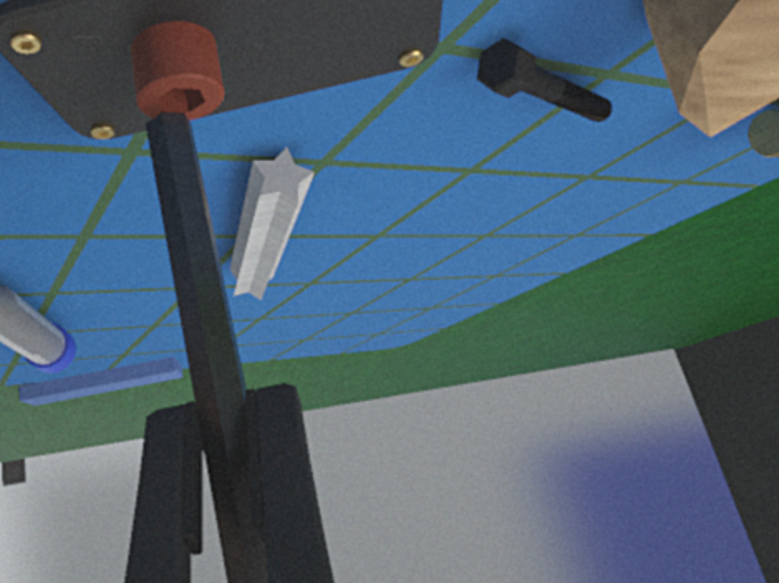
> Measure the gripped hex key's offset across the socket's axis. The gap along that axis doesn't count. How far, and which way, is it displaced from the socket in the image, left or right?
2 mm left
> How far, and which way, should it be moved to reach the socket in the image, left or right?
2 mm right
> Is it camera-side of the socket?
No.
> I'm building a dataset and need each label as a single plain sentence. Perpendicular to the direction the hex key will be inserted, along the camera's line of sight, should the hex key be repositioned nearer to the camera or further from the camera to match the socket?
It should be repositioned nearer to the camera.
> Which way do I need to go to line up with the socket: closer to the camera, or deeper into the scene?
Closer to the camera.
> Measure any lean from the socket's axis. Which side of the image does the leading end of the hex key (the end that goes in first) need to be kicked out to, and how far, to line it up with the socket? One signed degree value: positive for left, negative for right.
-3°
